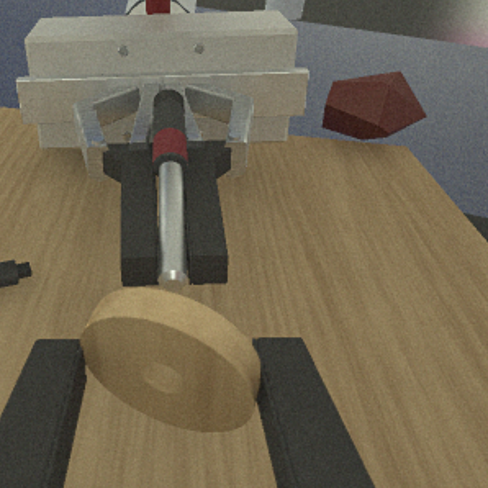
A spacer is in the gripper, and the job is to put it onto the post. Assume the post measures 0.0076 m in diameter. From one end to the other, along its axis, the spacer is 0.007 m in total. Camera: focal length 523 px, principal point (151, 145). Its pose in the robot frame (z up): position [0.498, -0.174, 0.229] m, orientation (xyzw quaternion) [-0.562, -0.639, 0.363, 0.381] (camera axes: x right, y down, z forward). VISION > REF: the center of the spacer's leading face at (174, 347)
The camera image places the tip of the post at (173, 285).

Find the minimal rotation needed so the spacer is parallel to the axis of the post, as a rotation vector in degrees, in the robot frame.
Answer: [3, -3, 20]
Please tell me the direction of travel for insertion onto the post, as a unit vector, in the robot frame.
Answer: [-0.98, -0.08, 0.17]
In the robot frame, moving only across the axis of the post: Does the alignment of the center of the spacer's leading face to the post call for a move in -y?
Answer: no
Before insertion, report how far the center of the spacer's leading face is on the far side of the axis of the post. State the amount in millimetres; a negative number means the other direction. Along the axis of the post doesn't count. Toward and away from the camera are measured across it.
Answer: -13
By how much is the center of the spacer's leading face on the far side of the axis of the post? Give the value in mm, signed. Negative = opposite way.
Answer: -13
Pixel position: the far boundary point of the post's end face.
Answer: (173, 290)
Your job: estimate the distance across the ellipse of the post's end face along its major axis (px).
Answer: 18
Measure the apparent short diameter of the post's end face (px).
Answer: 12
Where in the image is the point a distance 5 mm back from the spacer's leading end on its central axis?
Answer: (165, 369)
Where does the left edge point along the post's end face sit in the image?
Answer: (164, 285)
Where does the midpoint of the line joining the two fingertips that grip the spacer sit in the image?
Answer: (168, 359)
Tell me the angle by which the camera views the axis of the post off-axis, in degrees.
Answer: 51
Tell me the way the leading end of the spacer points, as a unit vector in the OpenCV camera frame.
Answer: [0.35, -0.57, 0.74]
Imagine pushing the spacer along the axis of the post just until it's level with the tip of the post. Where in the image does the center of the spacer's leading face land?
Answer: (172, 250)
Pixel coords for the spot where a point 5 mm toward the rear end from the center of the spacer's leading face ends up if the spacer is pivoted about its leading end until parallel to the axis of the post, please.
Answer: (174, 371)
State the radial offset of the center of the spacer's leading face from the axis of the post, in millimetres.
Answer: 13
